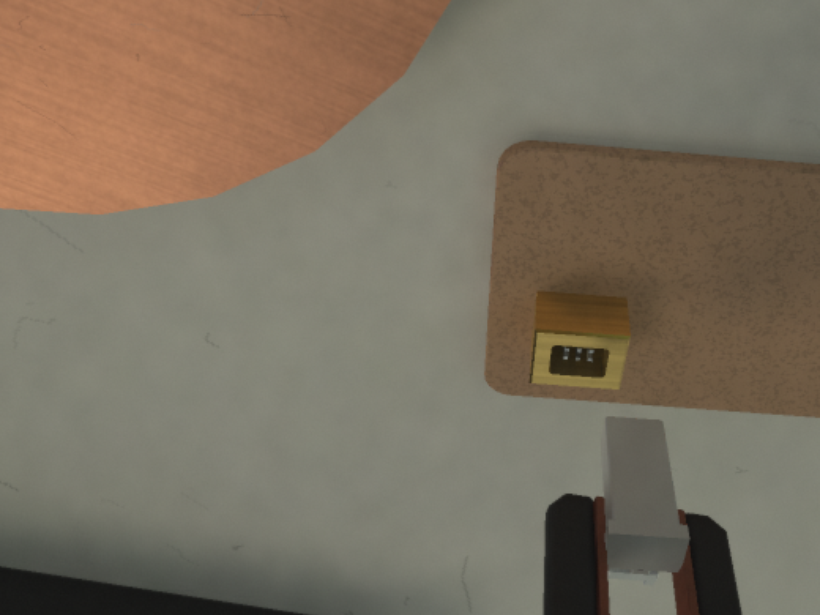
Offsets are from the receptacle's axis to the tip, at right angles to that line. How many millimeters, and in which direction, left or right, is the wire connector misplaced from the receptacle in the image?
7.7 mm, right
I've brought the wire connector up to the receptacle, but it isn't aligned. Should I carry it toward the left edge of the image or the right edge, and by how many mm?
The left edge, 7.7 mm
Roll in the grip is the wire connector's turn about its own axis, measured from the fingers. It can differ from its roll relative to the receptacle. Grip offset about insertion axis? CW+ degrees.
-8°
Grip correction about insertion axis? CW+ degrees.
+8°
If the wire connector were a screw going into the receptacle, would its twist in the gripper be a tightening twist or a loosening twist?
It would be a loosening twist of 8 degrees.
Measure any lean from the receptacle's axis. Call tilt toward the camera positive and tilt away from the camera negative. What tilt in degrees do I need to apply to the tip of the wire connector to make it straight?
+5°
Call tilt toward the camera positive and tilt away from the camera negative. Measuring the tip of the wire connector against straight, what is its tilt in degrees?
-5°
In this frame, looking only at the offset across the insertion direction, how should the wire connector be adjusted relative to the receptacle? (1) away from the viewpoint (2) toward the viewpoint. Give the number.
2
